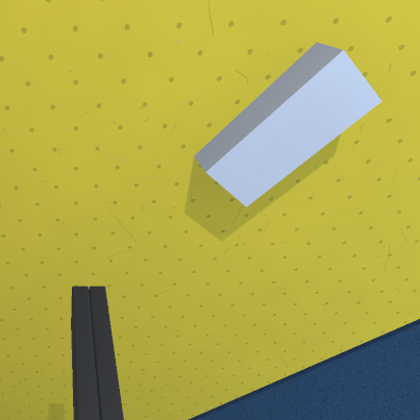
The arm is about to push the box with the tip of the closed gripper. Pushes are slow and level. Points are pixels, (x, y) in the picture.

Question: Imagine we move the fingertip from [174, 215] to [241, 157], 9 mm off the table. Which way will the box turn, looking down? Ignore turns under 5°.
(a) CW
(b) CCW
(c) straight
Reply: c
